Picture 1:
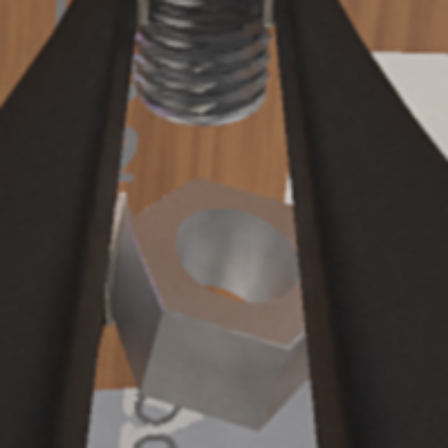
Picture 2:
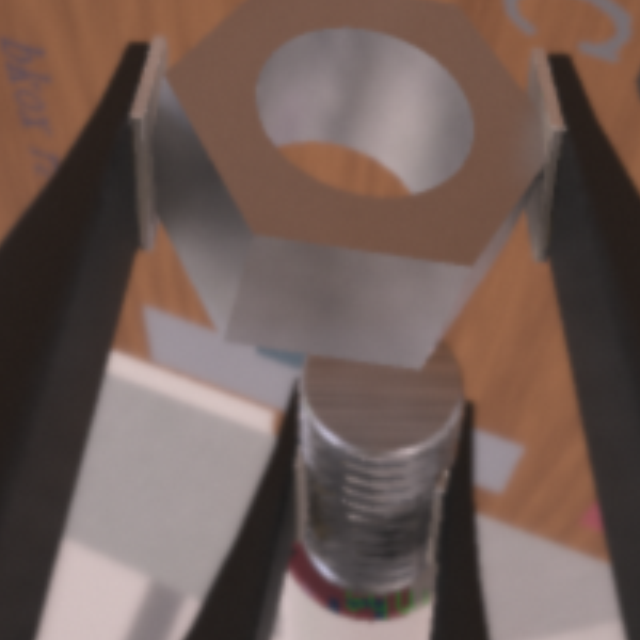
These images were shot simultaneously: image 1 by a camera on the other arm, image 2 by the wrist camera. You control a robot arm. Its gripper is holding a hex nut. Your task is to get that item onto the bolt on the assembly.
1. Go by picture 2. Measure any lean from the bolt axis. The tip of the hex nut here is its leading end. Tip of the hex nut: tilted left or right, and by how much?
Left by 12°
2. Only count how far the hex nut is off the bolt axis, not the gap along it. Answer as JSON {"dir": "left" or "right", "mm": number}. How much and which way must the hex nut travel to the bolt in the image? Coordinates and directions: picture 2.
{"dir": "right", "mm": 6.6}
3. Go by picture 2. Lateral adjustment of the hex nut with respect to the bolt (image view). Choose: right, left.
Right
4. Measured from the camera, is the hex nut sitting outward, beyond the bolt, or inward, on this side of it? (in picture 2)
Outward
